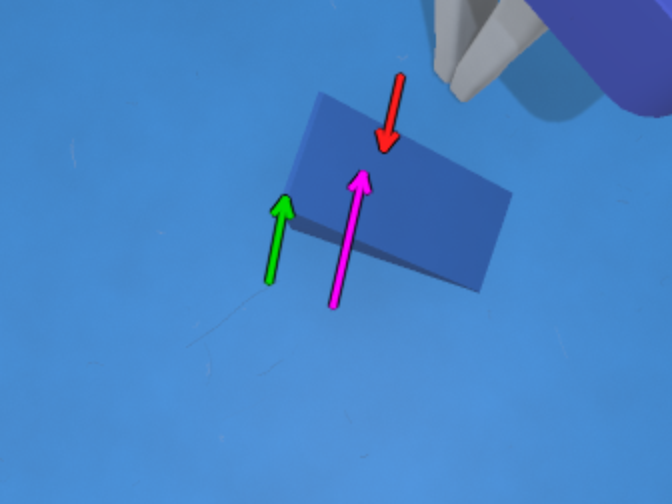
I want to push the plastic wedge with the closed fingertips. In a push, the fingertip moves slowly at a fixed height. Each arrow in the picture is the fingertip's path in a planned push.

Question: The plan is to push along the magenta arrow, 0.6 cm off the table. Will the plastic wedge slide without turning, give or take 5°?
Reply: No
